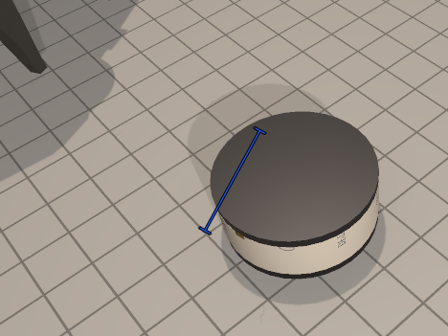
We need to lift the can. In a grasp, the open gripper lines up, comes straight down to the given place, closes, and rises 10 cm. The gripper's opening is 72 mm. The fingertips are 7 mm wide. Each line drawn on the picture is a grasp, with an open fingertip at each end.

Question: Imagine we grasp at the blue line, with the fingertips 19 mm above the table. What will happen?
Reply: It slips out as the fingers close.
